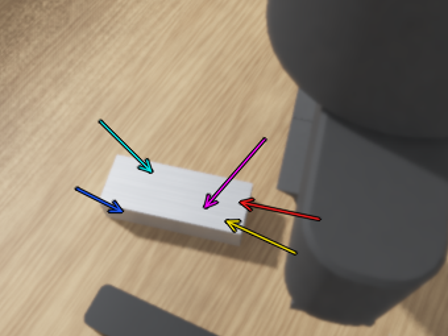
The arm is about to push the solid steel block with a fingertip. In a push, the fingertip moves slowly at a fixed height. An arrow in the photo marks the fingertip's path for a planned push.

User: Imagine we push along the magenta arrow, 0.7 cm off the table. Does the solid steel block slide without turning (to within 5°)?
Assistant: No
